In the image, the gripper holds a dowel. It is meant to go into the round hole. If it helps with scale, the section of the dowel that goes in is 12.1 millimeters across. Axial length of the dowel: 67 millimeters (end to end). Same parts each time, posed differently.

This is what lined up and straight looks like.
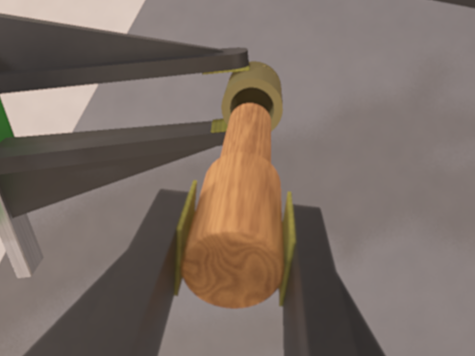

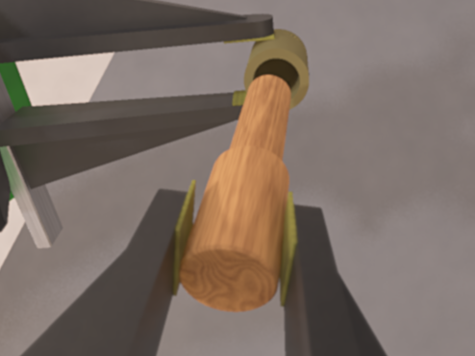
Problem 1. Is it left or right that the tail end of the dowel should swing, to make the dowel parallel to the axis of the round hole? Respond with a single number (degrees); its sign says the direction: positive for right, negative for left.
+2
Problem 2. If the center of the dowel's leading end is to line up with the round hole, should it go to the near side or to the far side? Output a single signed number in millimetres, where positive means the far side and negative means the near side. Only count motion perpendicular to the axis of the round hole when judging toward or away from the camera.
-0.7
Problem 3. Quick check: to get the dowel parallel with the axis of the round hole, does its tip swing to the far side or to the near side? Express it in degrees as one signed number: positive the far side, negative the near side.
+6
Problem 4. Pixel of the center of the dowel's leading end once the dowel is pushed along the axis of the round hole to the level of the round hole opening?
(271, 83)
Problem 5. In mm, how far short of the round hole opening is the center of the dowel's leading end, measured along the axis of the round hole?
7.9 mm

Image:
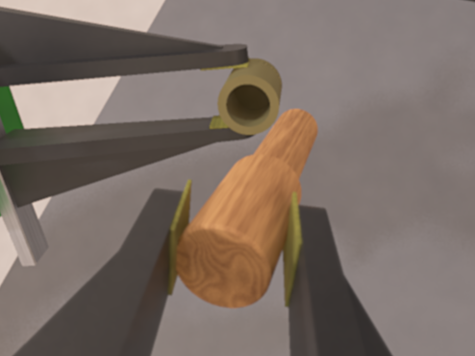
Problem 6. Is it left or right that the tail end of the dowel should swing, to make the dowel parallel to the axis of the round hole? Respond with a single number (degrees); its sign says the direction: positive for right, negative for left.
+10
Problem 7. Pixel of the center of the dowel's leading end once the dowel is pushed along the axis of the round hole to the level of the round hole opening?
(298, 113)
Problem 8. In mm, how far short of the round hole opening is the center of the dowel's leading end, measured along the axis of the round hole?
11.7 mm
